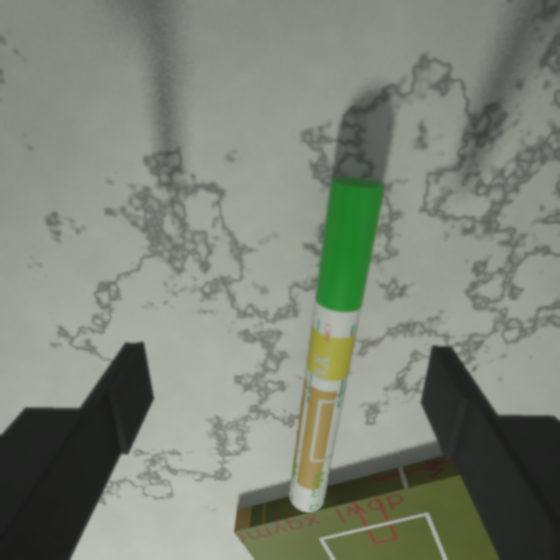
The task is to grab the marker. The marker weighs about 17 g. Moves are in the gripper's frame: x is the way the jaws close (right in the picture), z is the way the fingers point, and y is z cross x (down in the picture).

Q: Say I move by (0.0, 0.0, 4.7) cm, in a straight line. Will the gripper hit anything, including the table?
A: Yes.
